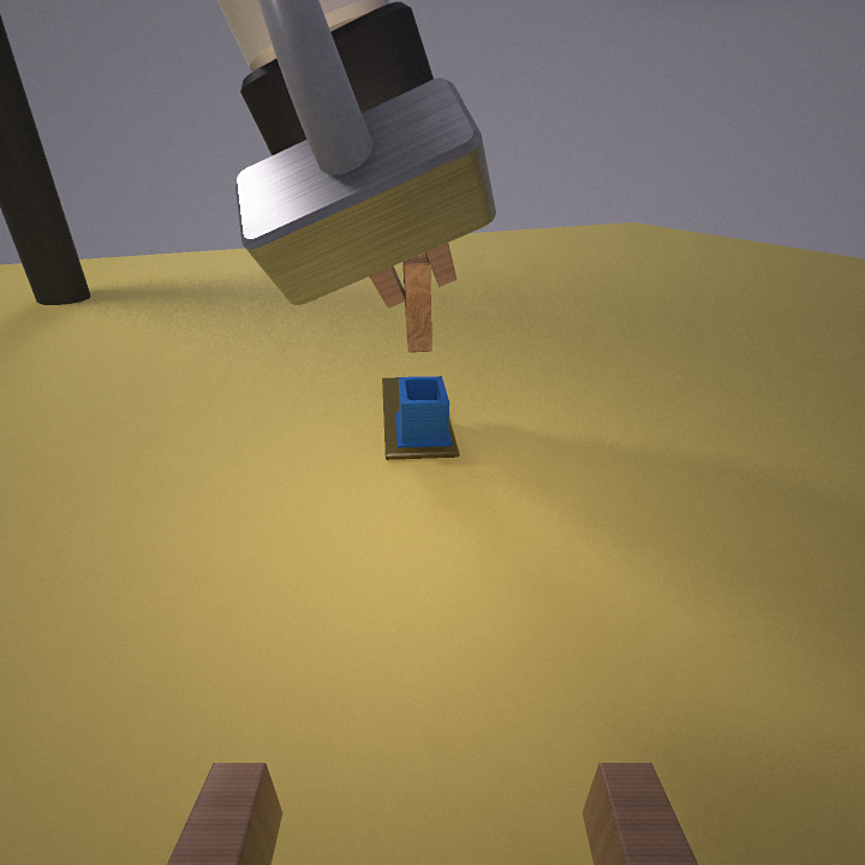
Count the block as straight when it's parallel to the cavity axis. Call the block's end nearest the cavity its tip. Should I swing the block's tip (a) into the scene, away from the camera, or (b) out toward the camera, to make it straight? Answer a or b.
b
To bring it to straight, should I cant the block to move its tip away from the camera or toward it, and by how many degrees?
Tip toward the camera, 3°
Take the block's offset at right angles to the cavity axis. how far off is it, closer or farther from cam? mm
farther, 20.7 mm
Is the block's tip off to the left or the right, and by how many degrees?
The right, 3°
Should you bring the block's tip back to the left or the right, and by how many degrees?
The left, 3°
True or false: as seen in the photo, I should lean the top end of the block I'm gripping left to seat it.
False
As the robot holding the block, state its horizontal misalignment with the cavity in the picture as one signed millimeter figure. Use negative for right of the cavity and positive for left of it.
+2.3 mm
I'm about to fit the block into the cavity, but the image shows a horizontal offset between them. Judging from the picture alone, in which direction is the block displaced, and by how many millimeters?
Left, 2.3 mm.
